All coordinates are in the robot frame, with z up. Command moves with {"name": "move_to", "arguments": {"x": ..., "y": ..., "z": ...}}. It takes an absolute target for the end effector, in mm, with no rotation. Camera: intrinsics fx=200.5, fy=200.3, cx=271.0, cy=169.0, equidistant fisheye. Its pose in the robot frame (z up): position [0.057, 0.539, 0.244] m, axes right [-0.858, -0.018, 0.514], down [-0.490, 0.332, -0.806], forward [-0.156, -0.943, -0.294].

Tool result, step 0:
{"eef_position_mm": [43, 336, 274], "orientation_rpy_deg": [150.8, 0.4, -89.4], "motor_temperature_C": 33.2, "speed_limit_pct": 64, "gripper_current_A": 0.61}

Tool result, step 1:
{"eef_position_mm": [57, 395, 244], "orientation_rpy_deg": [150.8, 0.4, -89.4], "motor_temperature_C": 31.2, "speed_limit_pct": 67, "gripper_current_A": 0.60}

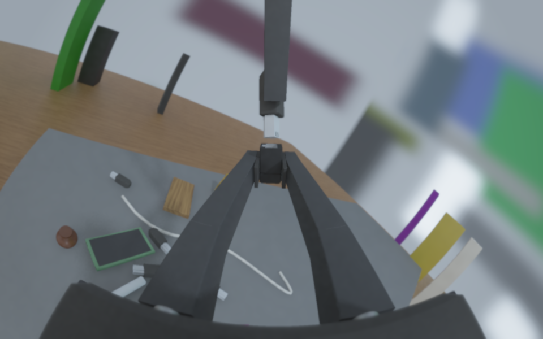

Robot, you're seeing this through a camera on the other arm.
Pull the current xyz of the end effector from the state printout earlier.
[57, 395, 244]
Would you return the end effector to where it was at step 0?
{"name": "move_to", "arguments": {"x": 43, "y": 336, "z": 274}}
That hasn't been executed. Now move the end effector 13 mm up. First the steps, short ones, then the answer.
Now at [57, 395, 244]
Move by [0, 0, 13]
x: 57 + 0 = 57
y: 395 + 0 = 395
z: 244 + 13 = 257
Final answer: {"name": "move_to", "arguments": {"x": 57, "y": 395, "z": 257}}
